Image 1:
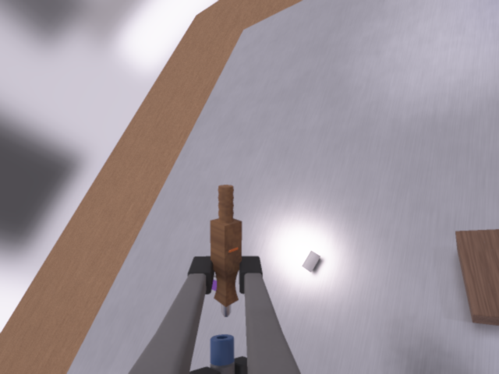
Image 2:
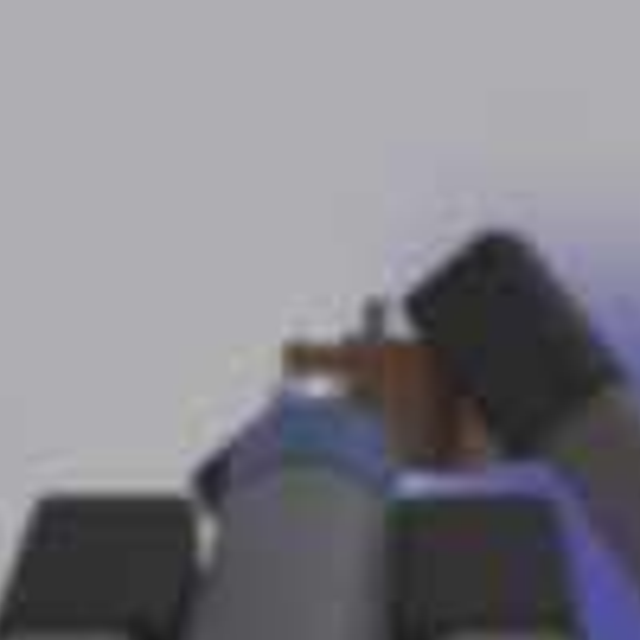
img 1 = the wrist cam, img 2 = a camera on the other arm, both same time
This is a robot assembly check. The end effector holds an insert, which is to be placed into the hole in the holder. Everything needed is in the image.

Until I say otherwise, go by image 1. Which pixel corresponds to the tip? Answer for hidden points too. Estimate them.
[226, 315]

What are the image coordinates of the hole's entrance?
[222, 337]

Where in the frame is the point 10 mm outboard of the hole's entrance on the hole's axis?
[222, 314]

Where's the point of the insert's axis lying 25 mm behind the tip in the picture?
[226, 268]

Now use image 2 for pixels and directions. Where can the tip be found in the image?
[286, 409]

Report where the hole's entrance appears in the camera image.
[317, 471]

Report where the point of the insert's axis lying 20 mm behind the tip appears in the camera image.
[378, 405]

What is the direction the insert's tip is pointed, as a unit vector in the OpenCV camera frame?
[-0.32, -0.19, -0.93]

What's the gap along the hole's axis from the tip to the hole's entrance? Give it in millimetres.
9.0 mm

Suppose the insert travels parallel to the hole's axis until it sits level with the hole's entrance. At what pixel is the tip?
[273, 464]

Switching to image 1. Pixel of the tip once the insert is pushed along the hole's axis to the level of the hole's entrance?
[226, 335]

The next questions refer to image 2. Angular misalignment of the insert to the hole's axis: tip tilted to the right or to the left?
left

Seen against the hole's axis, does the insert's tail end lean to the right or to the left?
right

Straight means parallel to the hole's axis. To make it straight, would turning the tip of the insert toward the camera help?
No

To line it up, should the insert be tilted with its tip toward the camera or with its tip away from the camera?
Tilt it 19° with its tip away from the camera.
